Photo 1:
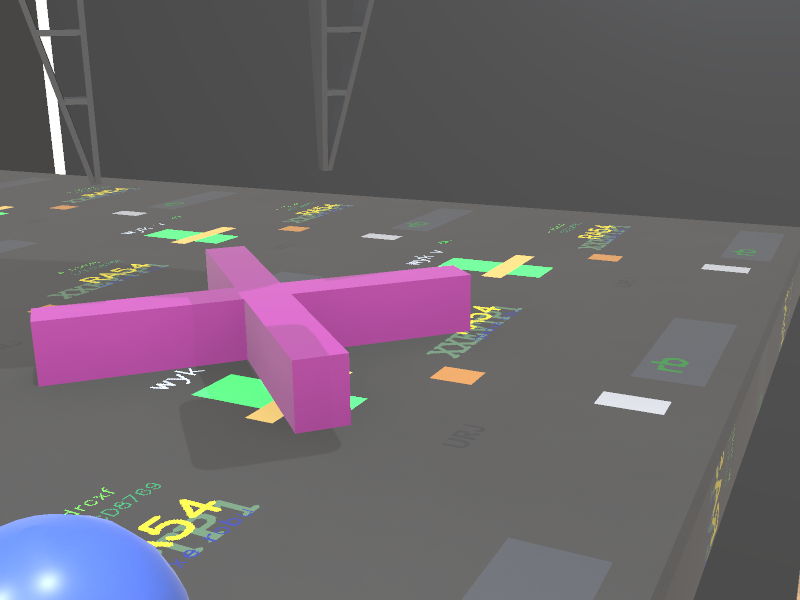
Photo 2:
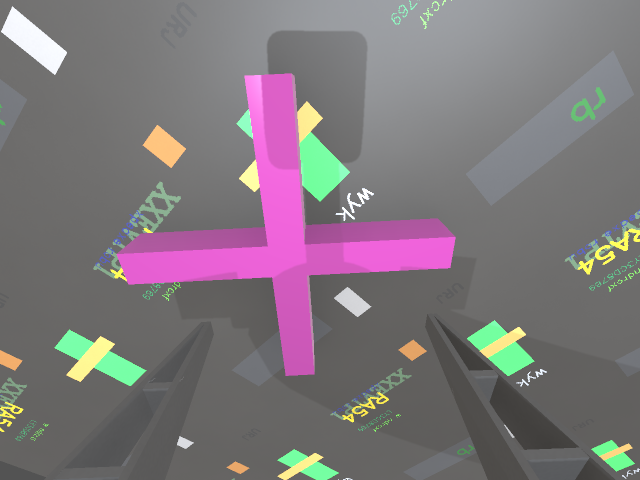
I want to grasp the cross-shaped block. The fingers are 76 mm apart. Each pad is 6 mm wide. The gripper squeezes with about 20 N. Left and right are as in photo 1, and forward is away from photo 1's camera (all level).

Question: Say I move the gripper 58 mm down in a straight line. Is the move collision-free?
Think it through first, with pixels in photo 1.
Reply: Path of the gripper's tip: [215, 176] to [225, 334]
Height above the table: 65 mm to 7 mm
After 43 mm, a finger hits the cross-shaped block at [103, 308].
Answer: No.
